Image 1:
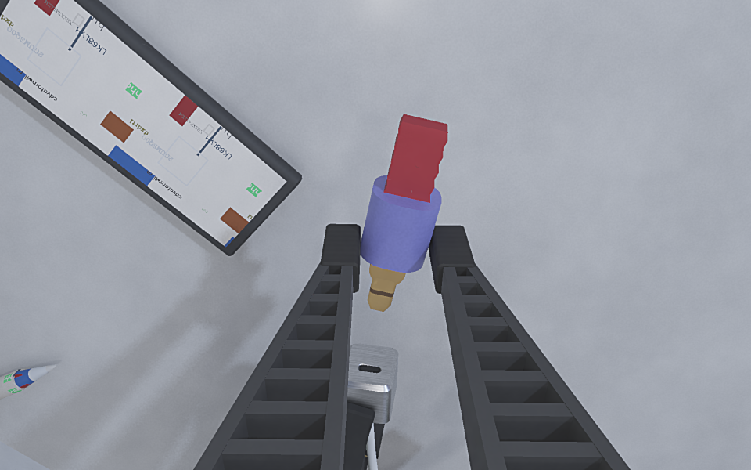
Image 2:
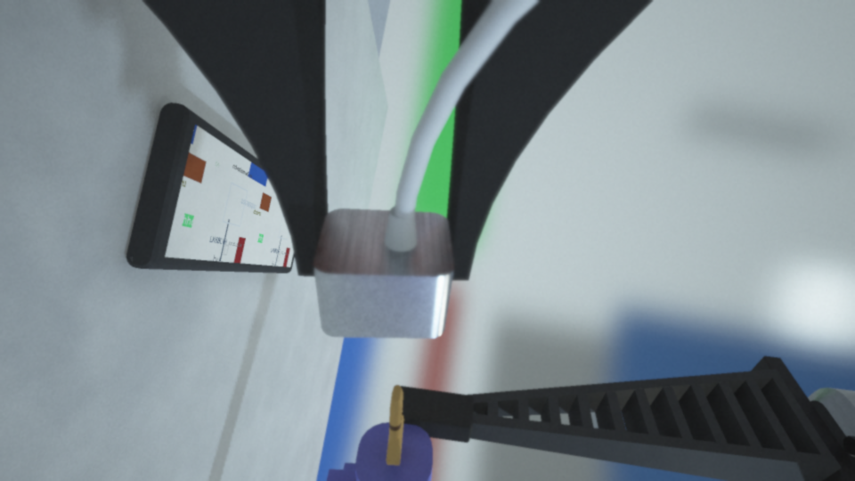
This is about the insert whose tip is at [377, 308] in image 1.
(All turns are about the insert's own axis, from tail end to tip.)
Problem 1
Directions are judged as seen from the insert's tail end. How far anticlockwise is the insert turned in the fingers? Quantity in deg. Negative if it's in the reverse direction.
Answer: -5.8
